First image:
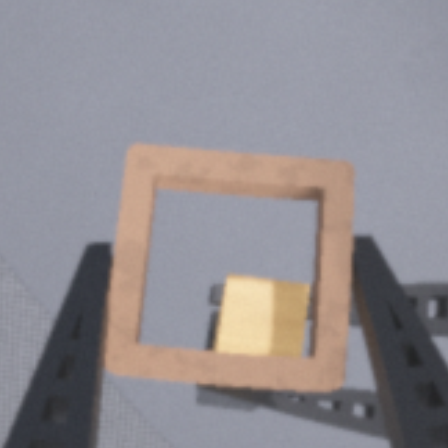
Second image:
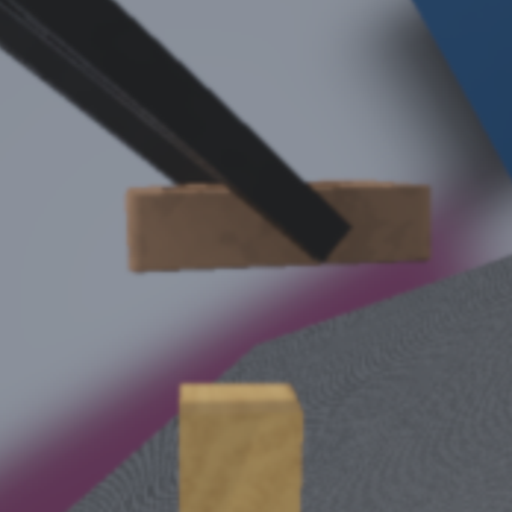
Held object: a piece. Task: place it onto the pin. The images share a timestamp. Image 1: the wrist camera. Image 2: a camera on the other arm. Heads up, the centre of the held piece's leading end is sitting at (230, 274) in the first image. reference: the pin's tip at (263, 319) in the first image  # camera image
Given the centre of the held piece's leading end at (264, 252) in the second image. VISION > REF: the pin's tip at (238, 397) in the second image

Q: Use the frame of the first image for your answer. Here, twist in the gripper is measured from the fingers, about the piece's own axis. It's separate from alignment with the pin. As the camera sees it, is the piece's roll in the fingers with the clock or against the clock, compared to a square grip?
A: with the clock

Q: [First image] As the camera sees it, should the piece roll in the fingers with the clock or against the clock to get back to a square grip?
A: against the clock

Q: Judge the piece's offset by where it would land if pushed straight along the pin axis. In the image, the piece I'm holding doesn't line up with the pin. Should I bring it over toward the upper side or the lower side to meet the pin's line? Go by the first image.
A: lower

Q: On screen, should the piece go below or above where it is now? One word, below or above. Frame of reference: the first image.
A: below

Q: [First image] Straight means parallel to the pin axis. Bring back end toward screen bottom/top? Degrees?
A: Toward screen top, 2°

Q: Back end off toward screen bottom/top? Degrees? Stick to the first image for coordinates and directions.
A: Toward screen bottom, 2°

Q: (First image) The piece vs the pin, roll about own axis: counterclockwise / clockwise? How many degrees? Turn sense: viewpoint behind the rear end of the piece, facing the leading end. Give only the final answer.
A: Counterclockwise, 3°
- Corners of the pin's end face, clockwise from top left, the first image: (227, 273), (310, 284), (300, 365), (216, 354)
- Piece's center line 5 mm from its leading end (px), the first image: (231, 269)
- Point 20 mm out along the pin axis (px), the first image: (273, 301)
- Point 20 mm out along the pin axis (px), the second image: (239, 247)
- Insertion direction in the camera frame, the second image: [0.00, 0.99, 0.15]
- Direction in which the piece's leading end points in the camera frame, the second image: [0.04, 0.99, 0.14]
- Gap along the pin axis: 18.6 mm
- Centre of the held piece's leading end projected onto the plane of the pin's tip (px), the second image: (263, 384)
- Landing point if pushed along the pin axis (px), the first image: (226, 294)
